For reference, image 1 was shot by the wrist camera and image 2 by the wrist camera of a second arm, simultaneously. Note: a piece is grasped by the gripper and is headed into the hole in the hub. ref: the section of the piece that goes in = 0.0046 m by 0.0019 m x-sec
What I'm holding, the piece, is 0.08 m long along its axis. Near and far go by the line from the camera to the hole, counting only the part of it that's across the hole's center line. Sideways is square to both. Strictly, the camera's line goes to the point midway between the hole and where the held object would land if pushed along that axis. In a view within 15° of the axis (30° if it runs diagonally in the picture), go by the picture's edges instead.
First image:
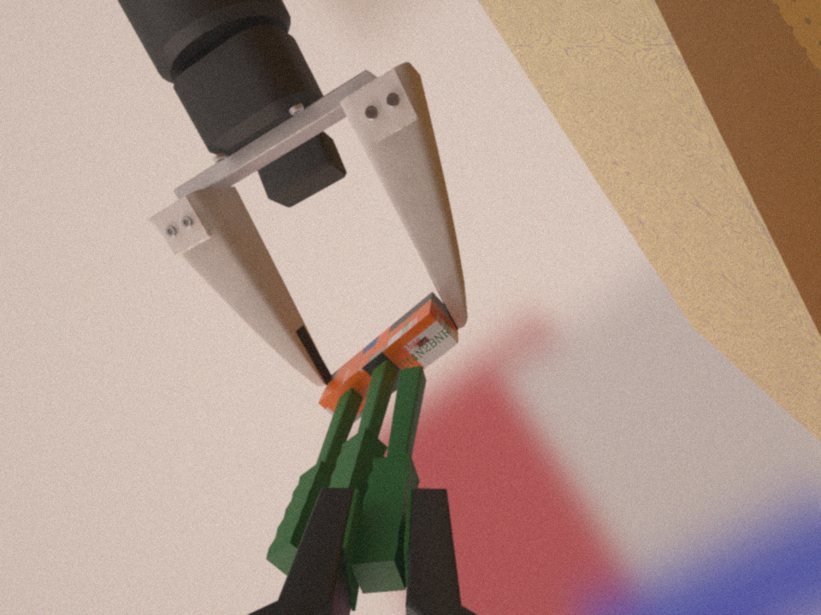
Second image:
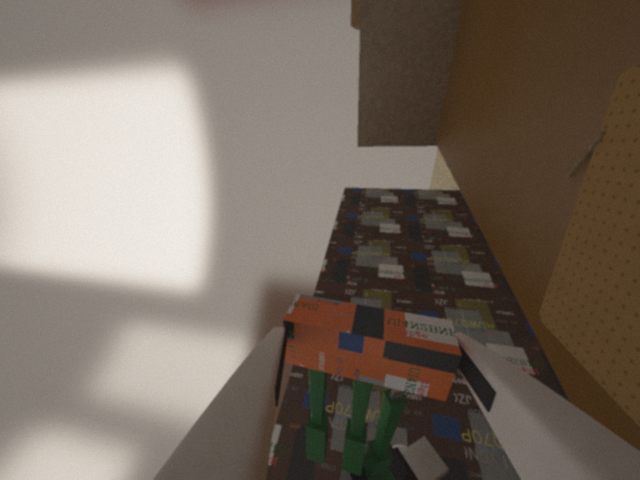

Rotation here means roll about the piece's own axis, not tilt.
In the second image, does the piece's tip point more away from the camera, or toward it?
Toward

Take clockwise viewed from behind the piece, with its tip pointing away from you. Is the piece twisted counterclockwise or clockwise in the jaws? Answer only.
Counterclockwise

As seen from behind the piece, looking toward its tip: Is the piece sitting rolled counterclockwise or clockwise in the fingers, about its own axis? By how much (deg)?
12° counterclockwise

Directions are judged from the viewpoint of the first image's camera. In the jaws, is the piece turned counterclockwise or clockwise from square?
Counterclockwise
